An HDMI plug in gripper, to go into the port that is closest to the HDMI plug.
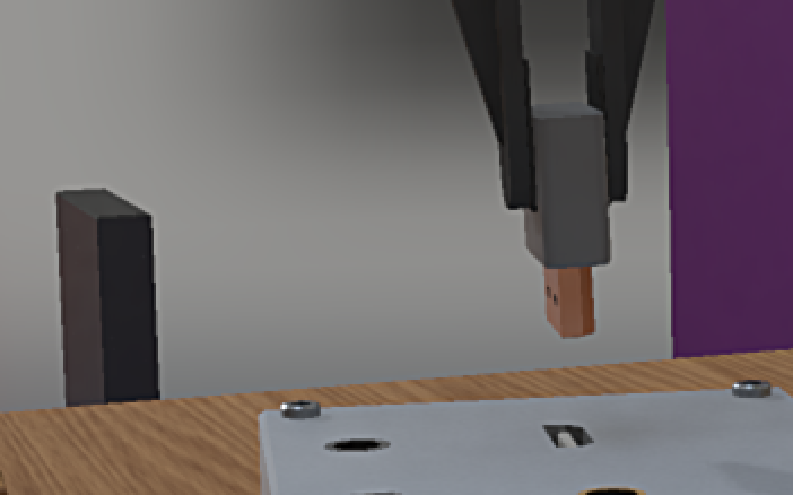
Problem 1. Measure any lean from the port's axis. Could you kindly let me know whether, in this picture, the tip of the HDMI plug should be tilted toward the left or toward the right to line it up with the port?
The tip should be tilted toward the left.

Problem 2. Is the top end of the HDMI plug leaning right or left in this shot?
Left.

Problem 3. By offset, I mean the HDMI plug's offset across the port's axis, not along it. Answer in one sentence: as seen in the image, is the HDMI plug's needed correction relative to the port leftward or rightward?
Its needed correction is leftward.

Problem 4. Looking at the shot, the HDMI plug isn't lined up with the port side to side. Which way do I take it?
Left
